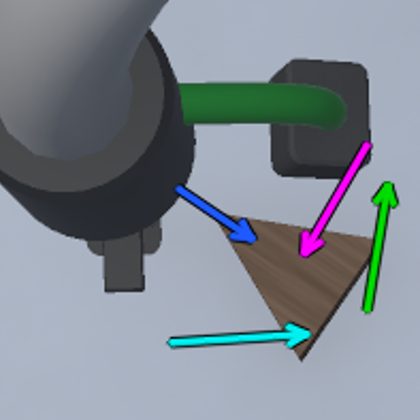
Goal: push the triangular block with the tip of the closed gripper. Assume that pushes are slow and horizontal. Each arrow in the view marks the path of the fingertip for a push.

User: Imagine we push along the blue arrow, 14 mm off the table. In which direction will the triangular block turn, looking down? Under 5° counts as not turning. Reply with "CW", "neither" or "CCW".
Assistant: neither
